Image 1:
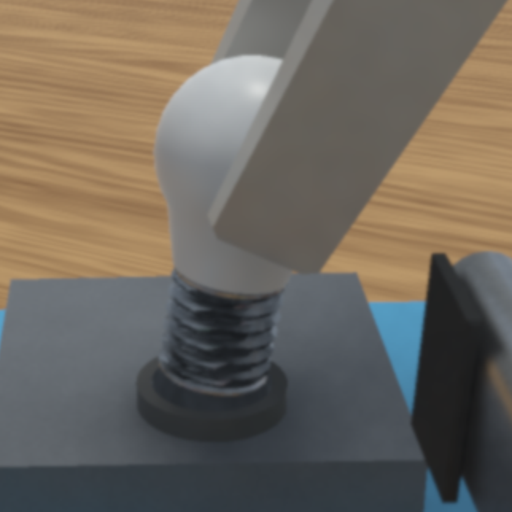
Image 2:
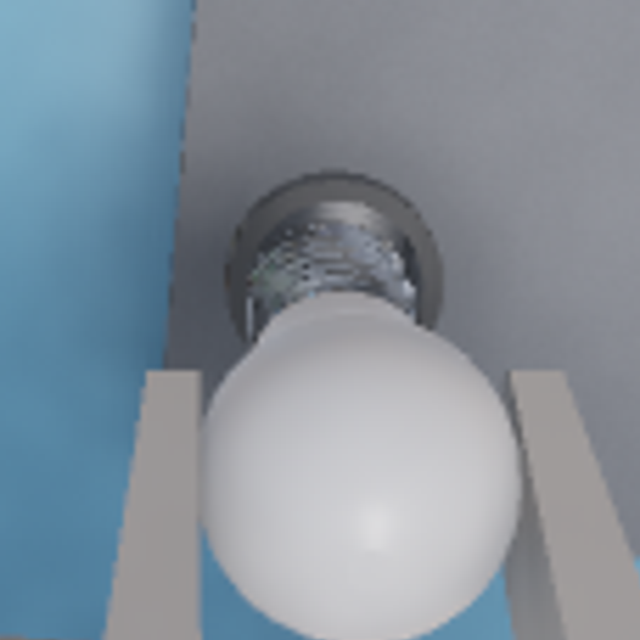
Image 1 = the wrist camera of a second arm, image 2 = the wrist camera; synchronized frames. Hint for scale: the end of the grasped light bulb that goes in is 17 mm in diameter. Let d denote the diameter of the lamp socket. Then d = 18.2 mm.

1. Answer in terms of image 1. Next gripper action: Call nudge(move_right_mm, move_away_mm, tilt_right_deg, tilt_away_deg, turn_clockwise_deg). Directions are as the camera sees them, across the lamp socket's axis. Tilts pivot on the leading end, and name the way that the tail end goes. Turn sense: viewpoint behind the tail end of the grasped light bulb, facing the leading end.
nudge(-0.1, 1.0, -9, -1, 0)
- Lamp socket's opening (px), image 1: [211, 380]
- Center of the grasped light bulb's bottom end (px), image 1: [212, 371]
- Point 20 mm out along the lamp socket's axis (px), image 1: [212, 260]
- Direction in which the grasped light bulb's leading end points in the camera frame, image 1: [-0.12, 0.91, 0.40]
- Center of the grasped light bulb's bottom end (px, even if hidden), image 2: [327, 292]
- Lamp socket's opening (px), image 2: [335, 286]
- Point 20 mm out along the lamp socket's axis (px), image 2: [352, 351]
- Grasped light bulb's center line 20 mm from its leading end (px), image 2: [342, 388]
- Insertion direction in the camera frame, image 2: [0.02, -0.20, 0.98]
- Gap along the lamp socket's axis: 2.2 mm
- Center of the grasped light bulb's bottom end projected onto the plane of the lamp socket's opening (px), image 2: [325, 285]
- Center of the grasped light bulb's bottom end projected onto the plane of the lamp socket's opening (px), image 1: [212, 384]
